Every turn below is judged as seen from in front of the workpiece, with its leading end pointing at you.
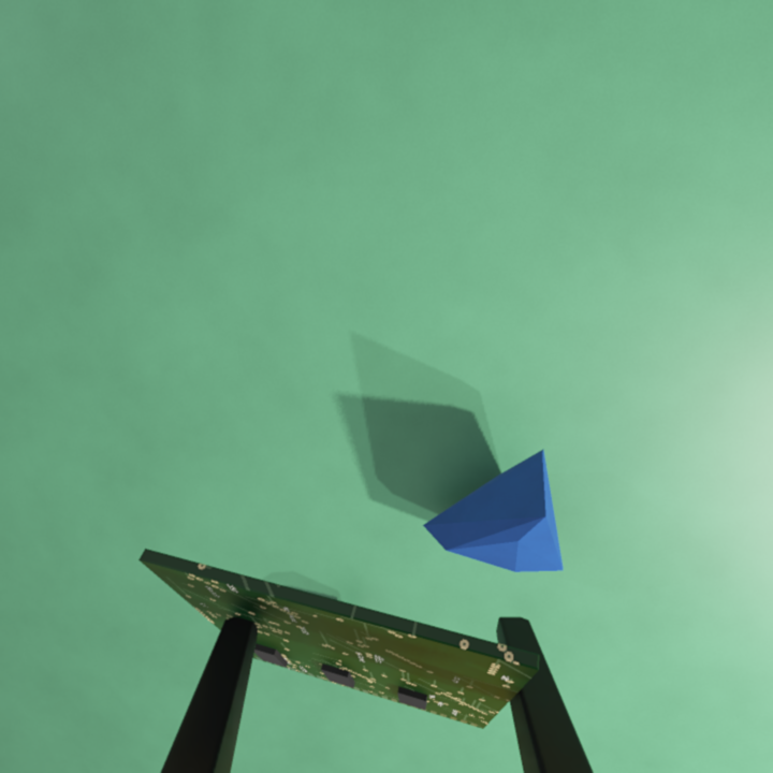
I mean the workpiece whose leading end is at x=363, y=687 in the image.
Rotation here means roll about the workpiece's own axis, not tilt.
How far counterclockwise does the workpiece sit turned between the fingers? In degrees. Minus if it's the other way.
15

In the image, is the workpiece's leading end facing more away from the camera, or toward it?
Away

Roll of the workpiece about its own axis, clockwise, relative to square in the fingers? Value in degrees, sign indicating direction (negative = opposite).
-15
